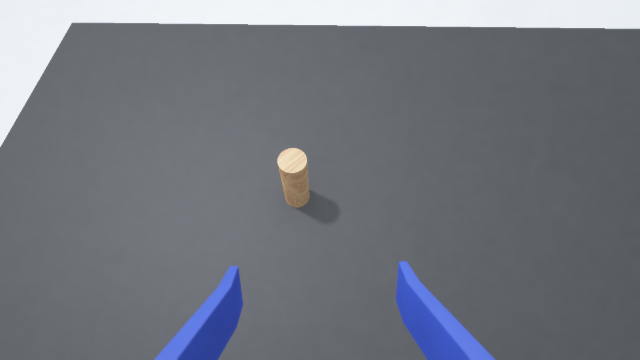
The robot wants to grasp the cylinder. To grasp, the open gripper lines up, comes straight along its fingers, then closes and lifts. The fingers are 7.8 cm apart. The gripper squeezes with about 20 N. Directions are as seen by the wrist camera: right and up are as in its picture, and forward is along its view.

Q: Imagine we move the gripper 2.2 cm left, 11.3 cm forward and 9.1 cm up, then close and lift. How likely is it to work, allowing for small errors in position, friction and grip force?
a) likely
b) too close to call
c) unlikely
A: c

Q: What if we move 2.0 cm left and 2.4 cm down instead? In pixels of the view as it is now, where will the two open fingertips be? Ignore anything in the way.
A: [200, 335] and [357, 330]

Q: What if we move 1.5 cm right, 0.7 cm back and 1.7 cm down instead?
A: [268, 326] and [431, 321]
